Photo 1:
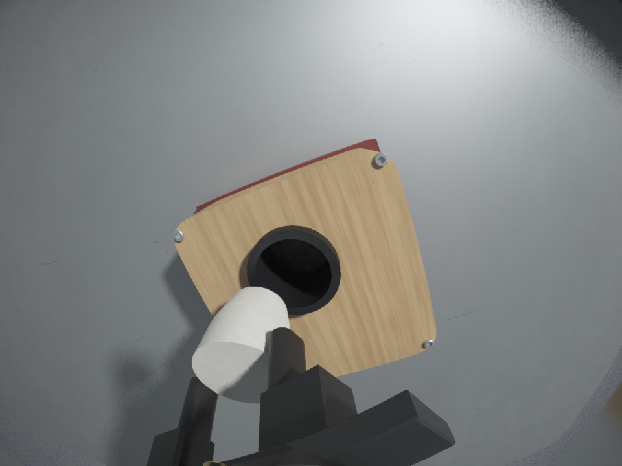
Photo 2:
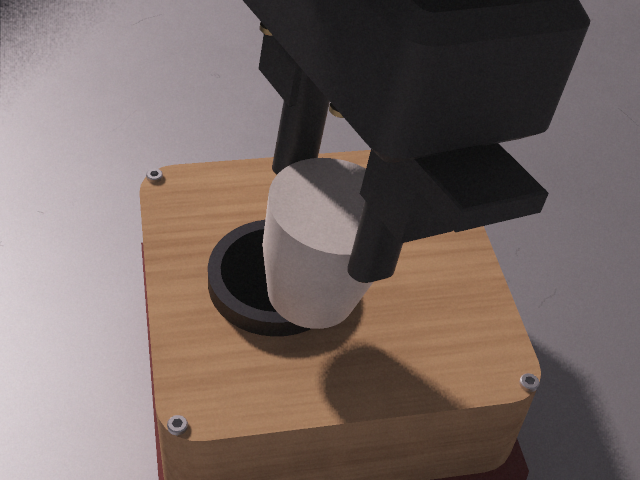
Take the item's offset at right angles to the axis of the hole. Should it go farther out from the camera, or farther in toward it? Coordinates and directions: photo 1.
Farther in toward the camera, 17.1 mm.
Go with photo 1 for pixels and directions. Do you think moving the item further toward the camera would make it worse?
No
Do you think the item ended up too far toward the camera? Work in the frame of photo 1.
No
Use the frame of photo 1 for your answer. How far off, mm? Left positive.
9.4 mm
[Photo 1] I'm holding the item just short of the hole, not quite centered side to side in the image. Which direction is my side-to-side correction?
Rightward.
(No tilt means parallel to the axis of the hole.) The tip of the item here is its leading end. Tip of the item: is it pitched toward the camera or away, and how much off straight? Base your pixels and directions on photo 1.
Toward, 5°
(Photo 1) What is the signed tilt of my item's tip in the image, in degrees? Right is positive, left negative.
-4°
